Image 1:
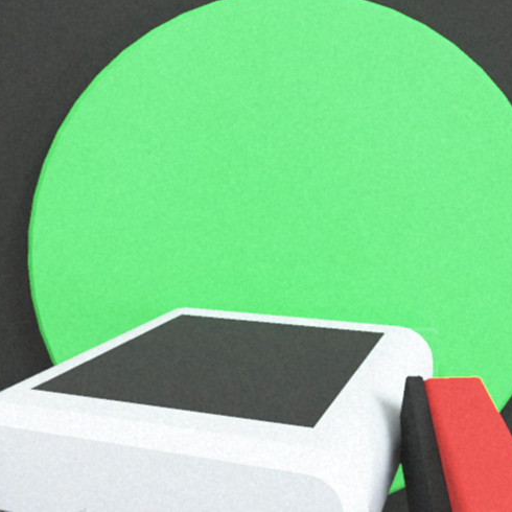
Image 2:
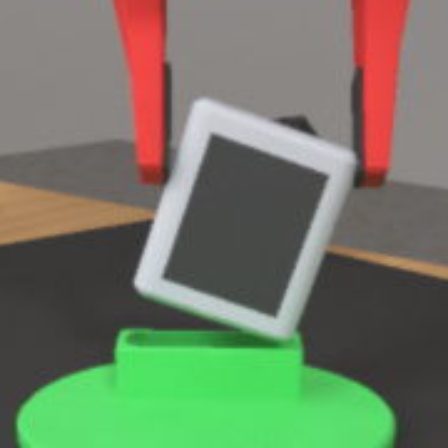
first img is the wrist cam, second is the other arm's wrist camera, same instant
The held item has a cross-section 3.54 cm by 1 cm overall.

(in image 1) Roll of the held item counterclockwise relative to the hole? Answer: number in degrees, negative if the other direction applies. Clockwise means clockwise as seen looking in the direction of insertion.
-1.3
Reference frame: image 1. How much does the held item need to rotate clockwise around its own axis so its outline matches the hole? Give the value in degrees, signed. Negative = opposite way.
-1.3
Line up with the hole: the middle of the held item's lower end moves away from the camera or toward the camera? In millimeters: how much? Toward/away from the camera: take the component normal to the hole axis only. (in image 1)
Away, 5.9 mm
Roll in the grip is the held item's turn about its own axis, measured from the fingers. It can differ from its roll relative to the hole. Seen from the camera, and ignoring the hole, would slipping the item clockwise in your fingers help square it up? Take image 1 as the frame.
No
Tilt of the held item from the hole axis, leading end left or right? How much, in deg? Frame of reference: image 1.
Right, 18.4°
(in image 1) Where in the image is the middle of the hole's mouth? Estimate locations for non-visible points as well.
(291, 381)
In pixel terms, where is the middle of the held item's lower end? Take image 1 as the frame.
(290, 353)
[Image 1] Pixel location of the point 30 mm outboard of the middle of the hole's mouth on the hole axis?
(303, 473)
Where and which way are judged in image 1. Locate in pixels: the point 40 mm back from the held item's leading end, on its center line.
(144, 481)
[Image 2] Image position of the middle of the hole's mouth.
(210, 339)
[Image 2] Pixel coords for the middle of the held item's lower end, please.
(212, 314)
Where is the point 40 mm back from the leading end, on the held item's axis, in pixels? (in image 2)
(276, 135)
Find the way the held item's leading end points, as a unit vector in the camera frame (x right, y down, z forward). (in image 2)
[-0.34, 0.89, 0.30]
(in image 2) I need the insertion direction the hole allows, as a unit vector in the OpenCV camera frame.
[-0.02, 0.94, 0.33]
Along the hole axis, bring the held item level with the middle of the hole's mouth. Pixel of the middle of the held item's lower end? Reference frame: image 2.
(211, 348)
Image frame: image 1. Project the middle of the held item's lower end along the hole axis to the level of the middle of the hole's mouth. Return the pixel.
(288, 338)
